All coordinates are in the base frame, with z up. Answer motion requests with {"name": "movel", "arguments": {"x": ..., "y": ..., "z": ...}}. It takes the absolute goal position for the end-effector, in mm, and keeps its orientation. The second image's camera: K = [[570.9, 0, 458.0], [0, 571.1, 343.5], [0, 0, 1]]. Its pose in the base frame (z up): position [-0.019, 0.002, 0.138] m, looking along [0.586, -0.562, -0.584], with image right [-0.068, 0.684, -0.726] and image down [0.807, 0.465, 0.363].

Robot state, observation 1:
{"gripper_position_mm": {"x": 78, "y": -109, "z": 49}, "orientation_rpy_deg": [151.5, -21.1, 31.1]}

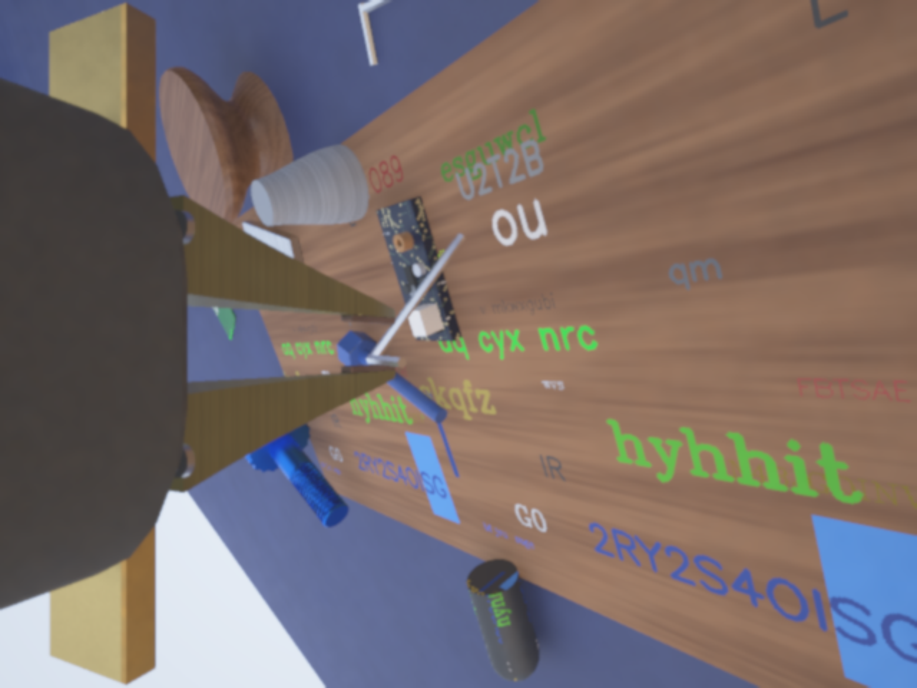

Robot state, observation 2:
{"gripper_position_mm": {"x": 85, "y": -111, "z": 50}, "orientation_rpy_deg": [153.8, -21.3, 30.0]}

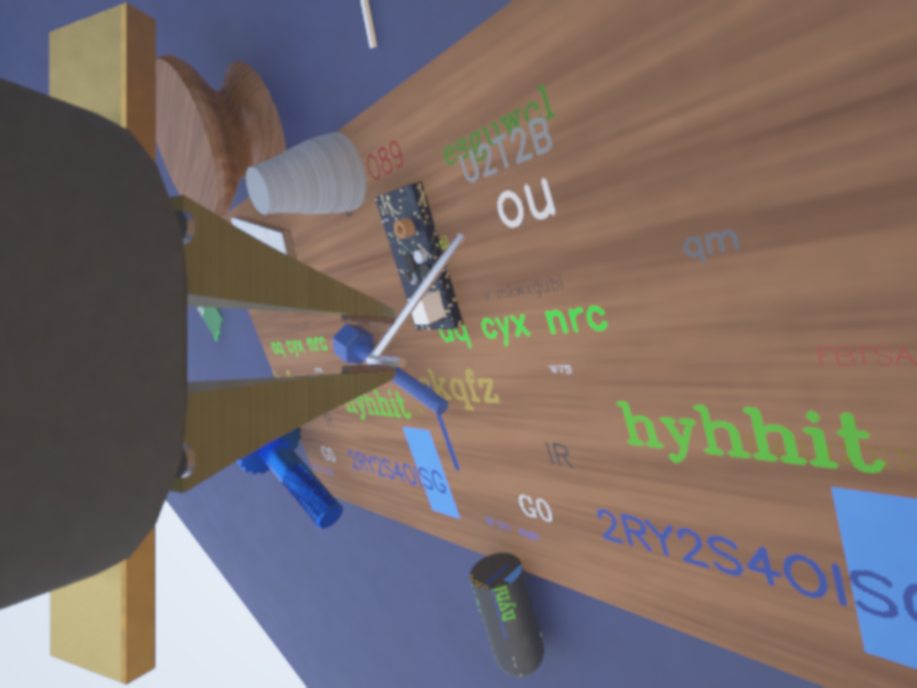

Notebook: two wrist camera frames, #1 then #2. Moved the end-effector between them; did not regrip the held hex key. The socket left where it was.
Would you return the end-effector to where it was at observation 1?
{"name": "movel", "arguments": {"x": 78, "y": -109, "z": 49}}

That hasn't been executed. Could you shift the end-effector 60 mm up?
{"name": "movel", "arguments": {"x": 85, "y": -111, "z": 110}}
